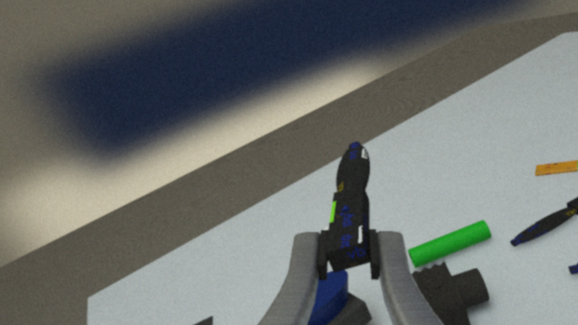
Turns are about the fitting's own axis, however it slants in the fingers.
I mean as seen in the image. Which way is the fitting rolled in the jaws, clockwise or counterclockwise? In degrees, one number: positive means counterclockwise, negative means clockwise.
19.7
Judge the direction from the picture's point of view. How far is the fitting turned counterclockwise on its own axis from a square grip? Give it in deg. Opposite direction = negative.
19.7
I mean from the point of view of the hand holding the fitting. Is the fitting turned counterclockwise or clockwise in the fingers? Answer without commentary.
Counterclockwise
